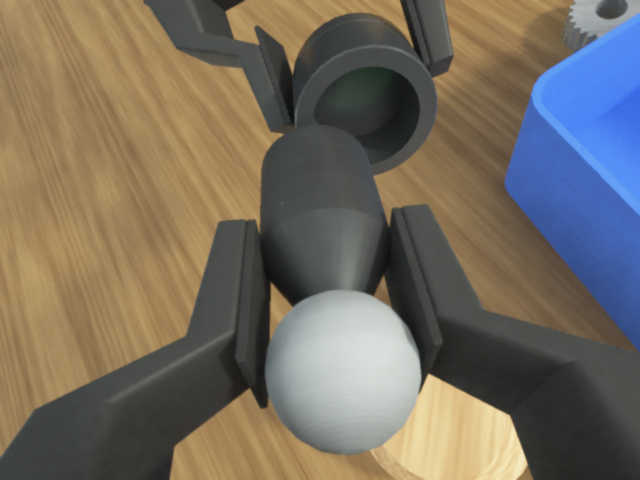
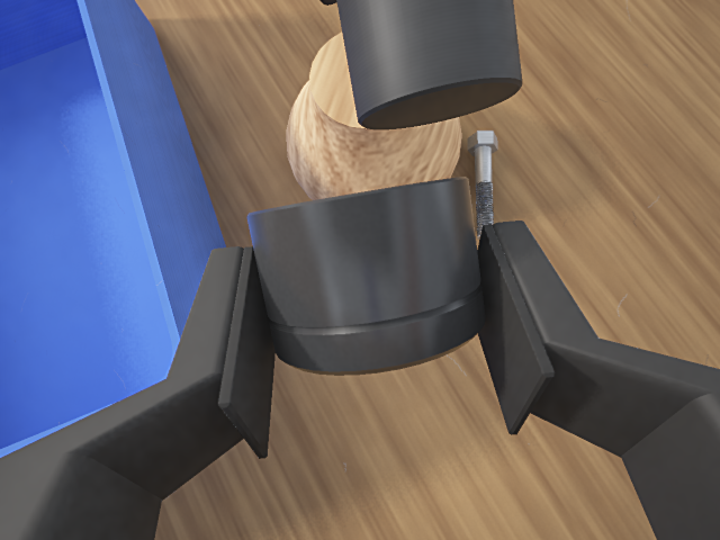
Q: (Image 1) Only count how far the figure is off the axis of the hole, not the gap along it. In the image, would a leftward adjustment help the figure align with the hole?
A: No
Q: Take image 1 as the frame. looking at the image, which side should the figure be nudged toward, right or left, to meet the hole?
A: right
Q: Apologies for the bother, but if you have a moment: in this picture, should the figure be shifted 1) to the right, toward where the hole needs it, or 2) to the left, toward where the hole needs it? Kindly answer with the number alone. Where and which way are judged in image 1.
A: 1
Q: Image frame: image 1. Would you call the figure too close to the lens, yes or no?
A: No
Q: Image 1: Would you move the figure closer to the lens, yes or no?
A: Yes
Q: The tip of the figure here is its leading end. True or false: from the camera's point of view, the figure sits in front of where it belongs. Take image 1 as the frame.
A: False
